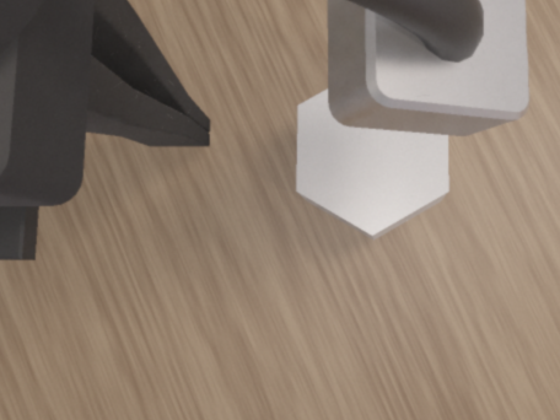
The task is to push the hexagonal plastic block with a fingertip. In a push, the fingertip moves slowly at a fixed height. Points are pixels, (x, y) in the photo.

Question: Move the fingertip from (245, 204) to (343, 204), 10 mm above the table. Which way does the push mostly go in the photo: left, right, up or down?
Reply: right

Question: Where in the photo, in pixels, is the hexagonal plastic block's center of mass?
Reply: (373, 156)

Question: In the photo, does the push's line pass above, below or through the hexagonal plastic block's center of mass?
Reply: Below it

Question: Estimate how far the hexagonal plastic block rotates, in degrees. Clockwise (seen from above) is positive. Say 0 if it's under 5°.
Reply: -23
